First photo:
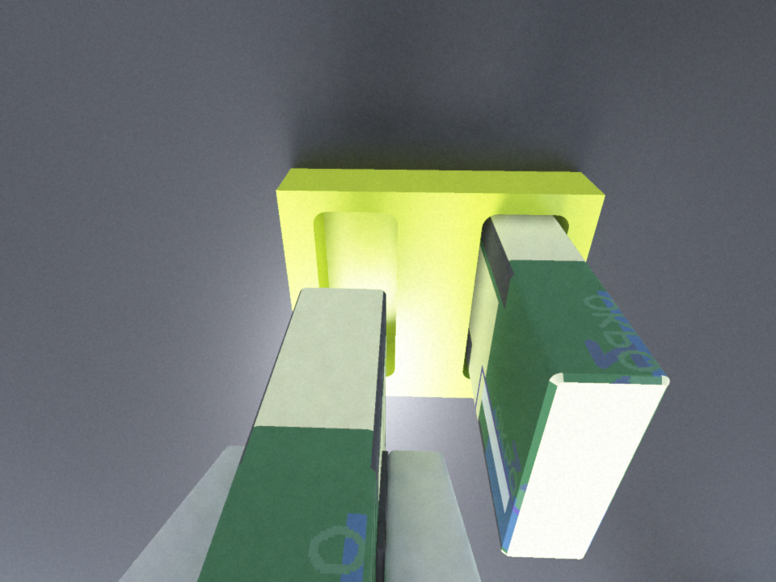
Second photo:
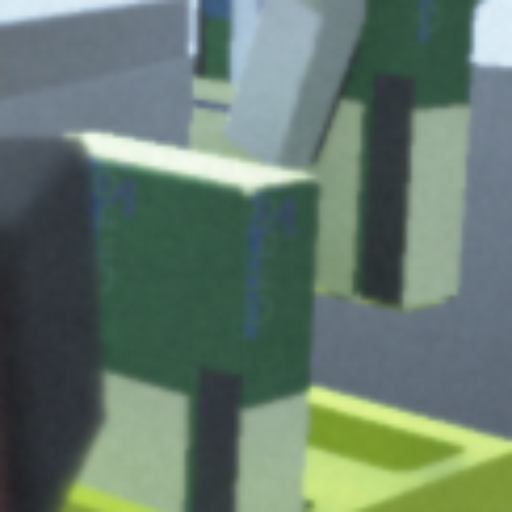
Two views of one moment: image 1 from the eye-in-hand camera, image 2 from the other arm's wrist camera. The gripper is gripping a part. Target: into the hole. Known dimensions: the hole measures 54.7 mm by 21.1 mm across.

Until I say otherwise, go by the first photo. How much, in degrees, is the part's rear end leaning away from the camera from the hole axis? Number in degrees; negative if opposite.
1
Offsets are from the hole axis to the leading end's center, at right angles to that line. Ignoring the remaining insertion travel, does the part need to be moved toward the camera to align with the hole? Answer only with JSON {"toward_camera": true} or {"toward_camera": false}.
{"toward_camera": true}
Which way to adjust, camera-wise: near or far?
Near.
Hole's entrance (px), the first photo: (358, 304)
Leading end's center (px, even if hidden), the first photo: (348, 379)
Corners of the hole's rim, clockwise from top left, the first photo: (311, 211), (398, 212), (394, 377), (327, 376)
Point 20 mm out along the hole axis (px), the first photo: (351, 351)
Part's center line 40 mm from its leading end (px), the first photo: (321, 564)
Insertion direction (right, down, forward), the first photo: [0.04, -0.55, 0.83]
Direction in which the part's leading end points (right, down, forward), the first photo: [0.04, -0.56, 0.83]
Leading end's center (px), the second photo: (319, 280)
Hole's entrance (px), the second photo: (319, 426)
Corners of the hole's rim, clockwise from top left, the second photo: (169, 405), (246, 383), (474, 448), (402, 475)
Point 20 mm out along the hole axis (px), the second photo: (324, 320)
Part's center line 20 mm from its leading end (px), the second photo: (324, 171)
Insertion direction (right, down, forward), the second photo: [-0.07, 0.98, 0.19]
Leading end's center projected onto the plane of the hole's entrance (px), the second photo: (311, 424)
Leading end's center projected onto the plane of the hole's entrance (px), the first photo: (358, 310)
